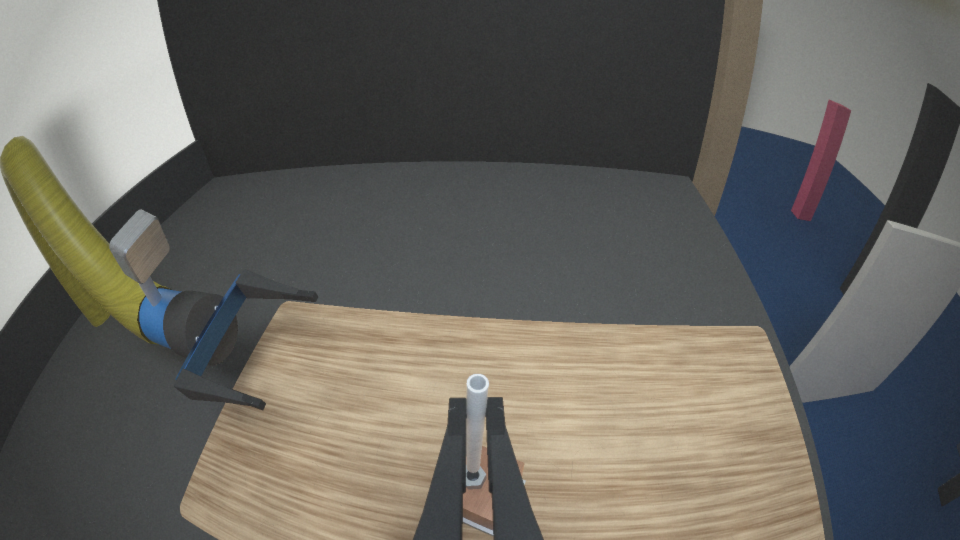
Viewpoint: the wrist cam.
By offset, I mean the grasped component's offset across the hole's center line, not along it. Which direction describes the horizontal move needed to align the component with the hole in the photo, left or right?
Left
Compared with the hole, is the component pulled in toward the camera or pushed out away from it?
Pulled in
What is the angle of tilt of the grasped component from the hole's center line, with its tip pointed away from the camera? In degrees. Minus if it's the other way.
1
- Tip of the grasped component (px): [473, 466]
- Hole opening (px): [472, 475]
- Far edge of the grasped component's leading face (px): [471, 460]
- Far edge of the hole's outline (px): [471, 469]
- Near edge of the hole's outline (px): [474, 480]
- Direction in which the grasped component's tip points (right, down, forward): [-0.03, 0.74, 0.67]
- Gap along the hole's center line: 32.9 mm
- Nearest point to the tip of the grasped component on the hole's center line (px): [468, 458]
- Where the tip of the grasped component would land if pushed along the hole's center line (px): [476, 482]
